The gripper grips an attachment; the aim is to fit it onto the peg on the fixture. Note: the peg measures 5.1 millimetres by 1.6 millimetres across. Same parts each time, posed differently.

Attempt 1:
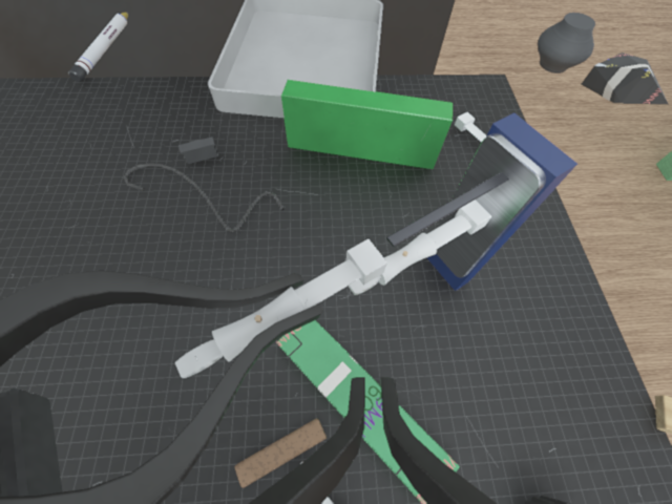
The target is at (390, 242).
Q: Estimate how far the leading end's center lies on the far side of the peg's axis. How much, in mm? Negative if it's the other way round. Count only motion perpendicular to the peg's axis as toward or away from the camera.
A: 2.8
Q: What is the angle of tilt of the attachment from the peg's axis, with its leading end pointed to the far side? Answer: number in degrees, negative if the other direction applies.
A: 0.0
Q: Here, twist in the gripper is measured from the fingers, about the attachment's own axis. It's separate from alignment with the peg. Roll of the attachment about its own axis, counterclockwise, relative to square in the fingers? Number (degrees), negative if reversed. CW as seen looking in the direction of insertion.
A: 0.0
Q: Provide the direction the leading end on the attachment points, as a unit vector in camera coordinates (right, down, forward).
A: [0.84, -0.47, 0.27]

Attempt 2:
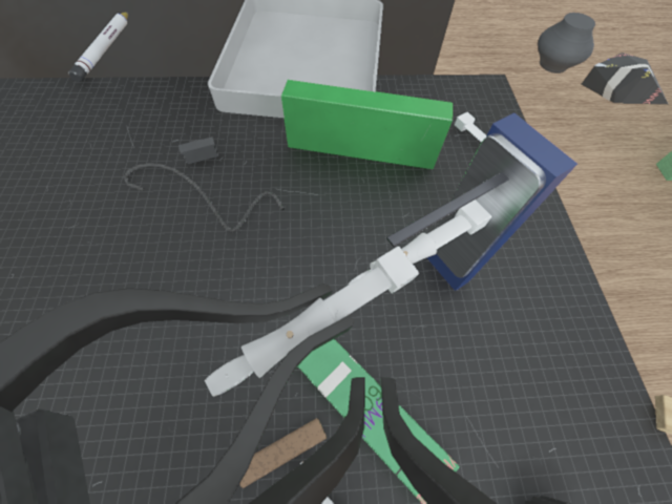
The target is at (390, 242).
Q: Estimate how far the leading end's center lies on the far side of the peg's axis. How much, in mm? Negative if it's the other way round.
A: -3.1
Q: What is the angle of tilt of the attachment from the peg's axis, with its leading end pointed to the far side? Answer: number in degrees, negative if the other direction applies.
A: -0.7
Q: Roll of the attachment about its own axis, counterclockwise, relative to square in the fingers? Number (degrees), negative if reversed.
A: -7.7
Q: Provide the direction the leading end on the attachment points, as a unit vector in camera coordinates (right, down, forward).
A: [0.83, -0.50, 0.26]

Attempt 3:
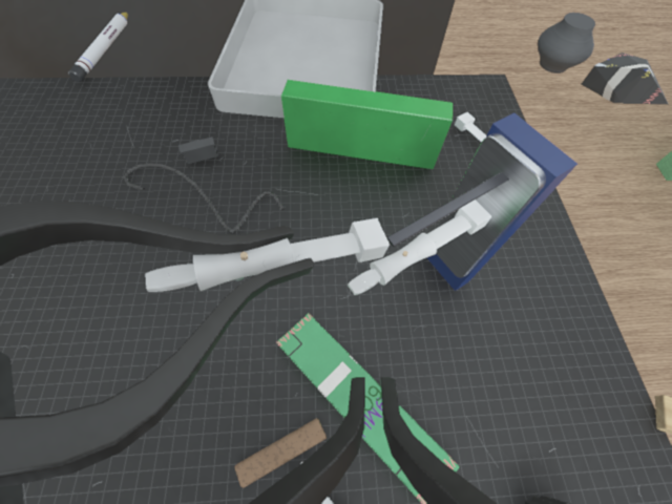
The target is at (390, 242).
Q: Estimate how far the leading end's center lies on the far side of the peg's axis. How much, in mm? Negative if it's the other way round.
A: -2.5
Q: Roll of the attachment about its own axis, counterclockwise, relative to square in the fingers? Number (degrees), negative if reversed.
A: -1.2
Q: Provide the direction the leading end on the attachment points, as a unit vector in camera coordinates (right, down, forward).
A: [0.93, -0.19, 0.30]

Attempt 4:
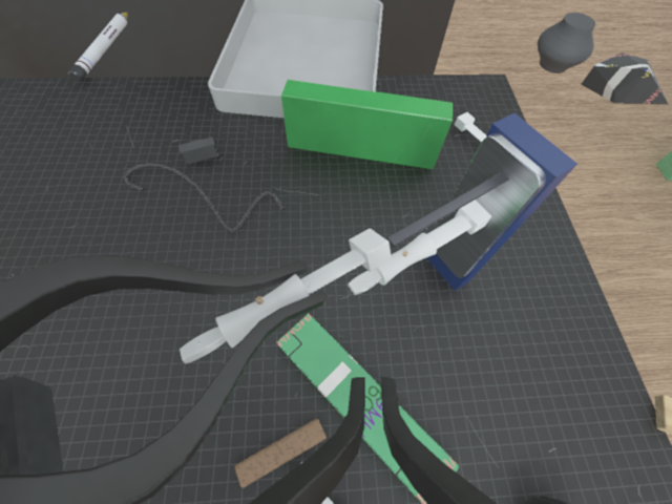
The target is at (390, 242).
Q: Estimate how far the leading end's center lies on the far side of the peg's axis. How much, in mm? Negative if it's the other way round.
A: 0.8
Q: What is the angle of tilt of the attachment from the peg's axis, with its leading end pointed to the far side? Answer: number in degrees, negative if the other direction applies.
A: 0.0
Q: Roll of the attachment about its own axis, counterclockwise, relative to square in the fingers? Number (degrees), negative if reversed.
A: 26.2
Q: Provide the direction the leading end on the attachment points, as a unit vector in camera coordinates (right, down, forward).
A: [0.84, -0.47, 0.27]

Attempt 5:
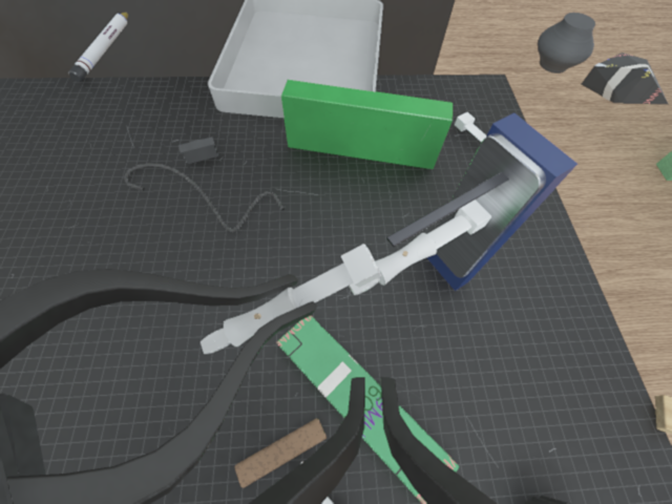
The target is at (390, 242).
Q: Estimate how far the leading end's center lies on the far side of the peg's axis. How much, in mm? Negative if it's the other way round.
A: 1.1
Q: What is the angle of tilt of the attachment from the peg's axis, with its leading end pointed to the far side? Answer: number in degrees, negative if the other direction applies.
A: -24.0
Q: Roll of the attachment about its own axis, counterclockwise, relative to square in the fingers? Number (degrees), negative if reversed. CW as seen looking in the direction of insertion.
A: -1.5
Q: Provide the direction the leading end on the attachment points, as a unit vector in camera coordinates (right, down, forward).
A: [0.88, -0.46, -0.14]

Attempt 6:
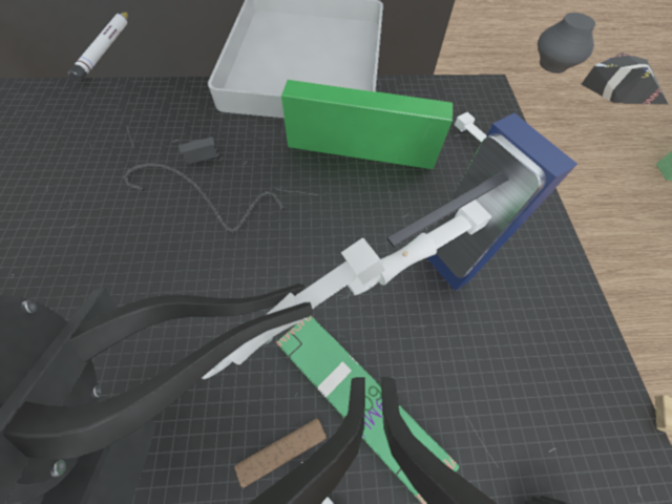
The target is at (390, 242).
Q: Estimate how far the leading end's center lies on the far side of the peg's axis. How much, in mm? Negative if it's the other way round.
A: -1.3
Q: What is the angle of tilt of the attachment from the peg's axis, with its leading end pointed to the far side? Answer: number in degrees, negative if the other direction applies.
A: -16.5
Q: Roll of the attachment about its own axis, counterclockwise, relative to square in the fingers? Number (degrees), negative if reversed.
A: -24.7
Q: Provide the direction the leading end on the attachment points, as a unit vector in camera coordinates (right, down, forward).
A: [0.83, -0.56, -0.01]

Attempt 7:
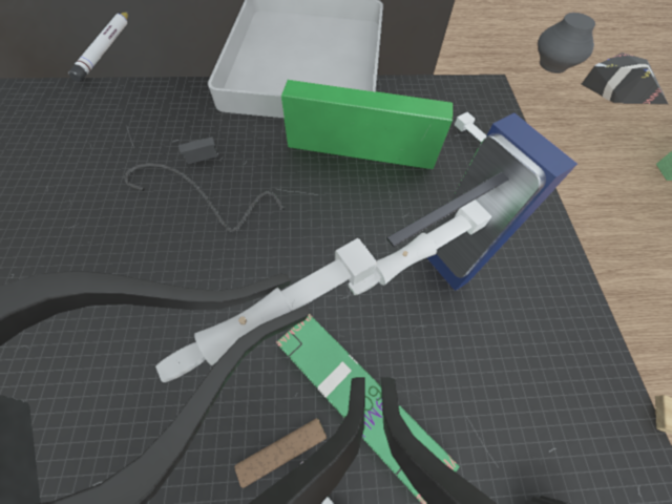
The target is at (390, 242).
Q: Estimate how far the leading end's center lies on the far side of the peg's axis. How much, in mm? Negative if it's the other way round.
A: 0.0
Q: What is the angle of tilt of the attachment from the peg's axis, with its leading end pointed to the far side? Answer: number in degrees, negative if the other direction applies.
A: 0.0
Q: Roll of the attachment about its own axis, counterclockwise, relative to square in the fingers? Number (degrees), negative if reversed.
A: 0.0
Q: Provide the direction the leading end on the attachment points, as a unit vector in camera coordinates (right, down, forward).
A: [0.84, -0.47, 0.27]

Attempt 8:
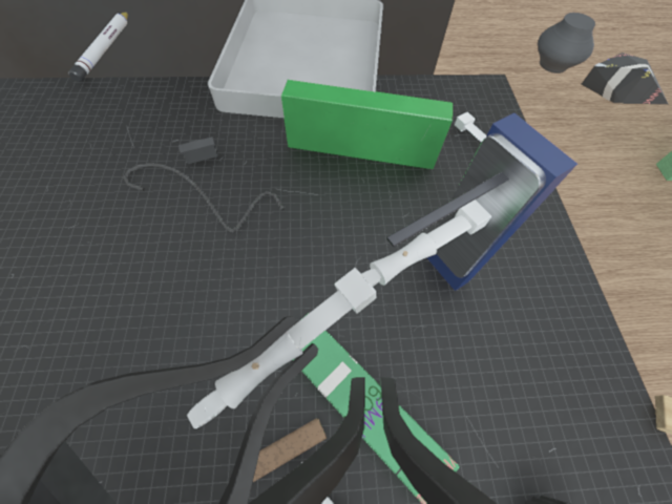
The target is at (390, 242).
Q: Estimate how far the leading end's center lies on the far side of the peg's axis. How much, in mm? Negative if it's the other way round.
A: 4.0
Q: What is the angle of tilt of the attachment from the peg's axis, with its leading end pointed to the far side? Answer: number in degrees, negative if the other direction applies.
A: -8.4
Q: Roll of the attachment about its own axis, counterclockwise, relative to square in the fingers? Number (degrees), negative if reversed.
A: 29.0
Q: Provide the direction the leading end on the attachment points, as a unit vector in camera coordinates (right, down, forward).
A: [0.78, -0.61, 0.14]
